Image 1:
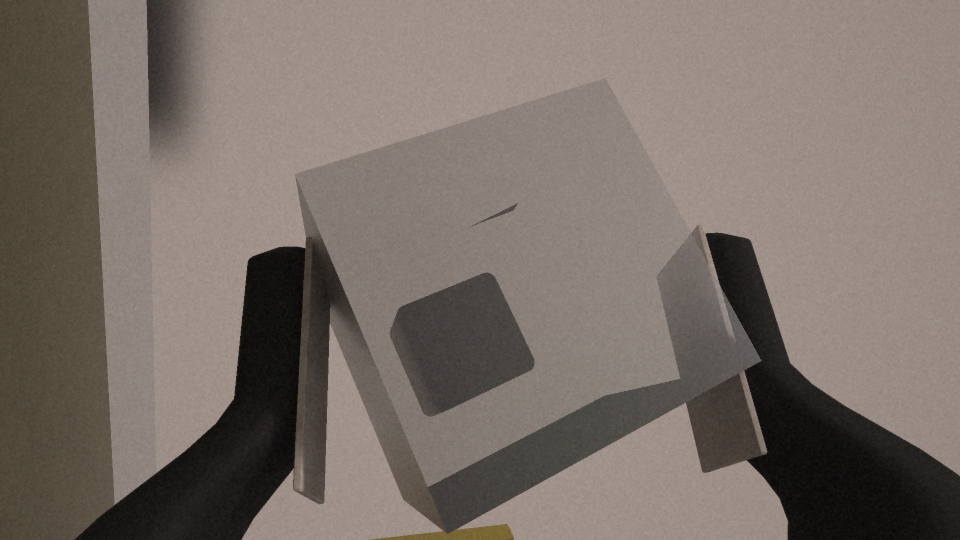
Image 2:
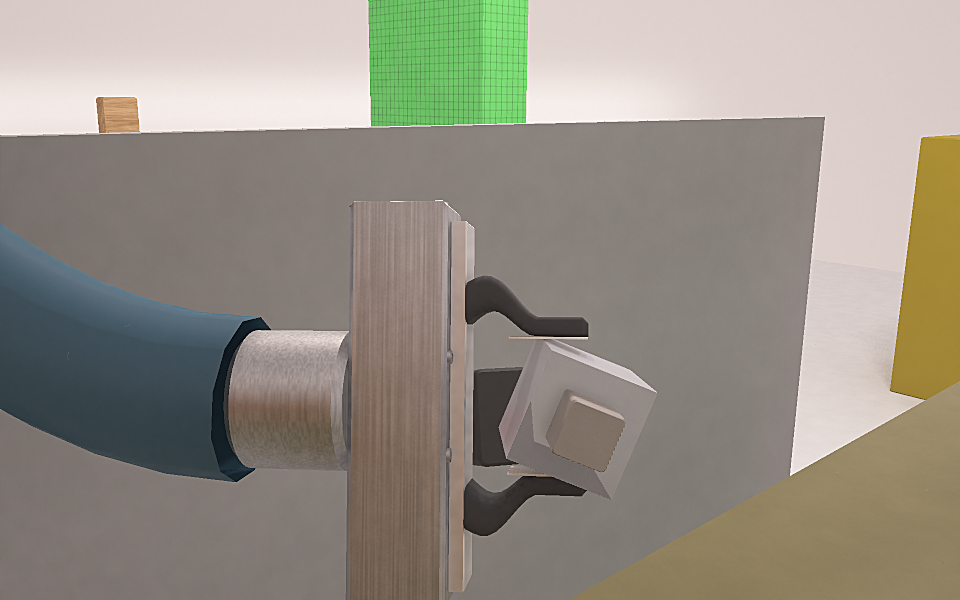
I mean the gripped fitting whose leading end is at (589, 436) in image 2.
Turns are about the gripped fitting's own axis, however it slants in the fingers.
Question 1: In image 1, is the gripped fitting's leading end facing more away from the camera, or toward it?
away
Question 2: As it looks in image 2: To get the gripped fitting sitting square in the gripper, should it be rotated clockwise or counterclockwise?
counterclockwise
